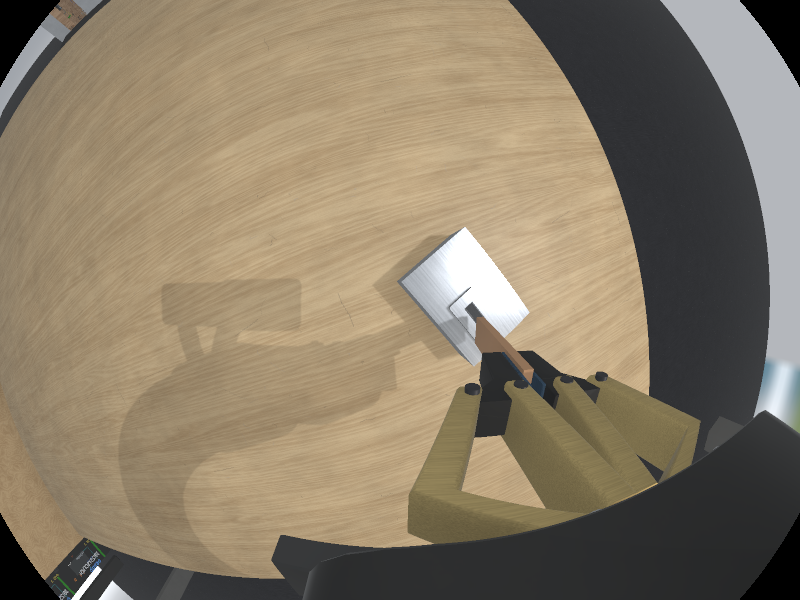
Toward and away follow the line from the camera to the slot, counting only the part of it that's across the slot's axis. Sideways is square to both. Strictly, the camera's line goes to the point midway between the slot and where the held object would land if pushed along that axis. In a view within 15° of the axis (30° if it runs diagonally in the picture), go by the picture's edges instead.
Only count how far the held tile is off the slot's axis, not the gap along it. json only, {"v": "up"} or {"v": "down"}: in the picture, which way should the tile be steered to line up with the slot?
{"v": "up"}
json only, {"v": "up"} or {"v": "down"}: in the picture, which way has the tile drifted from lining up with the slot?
{"v": "down"}
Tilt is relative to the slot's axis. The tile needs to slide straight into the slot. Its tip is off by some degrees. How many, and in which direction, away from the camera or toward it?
2 degrees, away from the camera.
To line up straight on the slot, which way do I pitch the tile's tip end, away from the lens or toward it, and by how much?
Toward the lens, 2°
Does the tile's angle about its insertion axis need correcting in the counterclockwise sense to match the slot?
Yes.
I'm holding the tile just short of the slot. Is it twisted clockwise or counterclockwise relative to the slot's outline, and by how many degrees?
Clockwise, 41 degrees.
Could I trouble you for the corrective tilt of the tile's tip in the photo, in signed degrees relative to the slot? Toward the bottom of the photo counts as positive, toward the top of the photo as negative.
+10°
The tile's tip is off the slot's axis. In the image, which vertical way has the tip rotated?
Up
